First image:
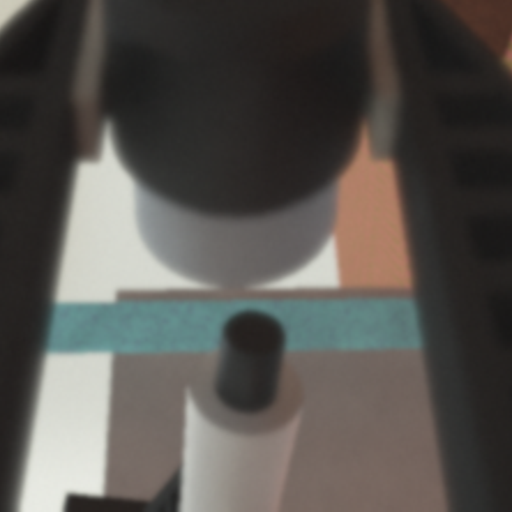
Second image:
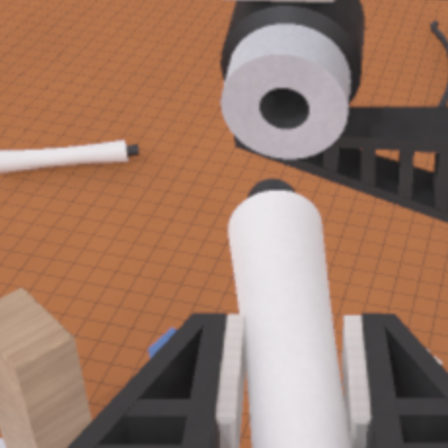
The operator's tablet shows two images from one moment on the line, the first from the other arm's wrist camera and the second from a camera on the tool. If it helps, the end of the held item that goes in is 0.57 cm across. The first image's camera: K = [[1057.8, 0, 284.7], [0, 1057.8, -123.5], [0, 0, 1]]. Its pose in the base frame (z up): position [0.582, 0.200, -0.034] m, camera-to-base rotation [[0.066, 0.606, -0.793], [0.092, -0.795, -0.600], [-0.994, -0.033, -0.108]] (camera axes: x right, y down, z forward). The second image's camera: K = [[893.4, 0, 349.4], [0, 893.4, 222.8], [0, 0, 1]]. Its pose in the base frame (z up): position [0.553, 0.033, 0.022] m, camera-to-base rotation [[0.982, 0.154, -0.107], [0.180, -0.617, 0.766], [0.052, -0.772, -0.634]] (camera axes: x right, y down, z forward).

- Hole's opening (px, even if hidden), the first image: (236, 204)
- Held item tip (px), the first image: (254, 332)
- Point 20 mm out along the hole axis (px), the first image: (235, 365)
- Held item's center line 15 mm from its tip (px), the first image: (235, 463)
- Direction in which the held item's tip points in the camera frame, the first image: [0.13, -0.94, -0.32]
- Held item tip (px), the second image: (271, 197)
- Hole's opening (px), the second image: (284, 108)
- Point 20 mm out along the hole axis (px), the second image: (266, 213)
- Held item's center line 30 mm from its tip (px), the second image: (294, 386)
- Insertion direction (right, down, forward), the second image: [0.05, -0.67, 0.74]
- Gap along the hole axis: 15.5 mm
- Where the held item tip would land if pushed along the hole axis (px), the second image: (284, 119)
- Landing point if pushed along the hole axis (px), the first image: (256, 204)
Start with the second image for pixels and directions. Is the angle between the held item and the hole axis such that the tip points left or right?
Left
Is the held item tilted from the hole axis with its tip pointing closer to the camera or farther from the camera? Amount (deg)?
Farther, 8.1°
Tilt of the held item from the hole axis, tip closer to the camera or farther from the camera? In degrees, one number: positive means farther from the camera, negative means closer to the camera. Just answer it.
8.1
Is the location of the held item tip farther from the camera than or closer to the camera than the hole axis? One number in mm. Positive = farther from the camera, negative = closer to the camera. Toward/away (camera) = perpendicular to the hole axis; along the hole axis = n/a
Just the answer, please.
1.6
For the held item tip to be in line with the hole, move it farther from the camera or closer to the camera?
Closer
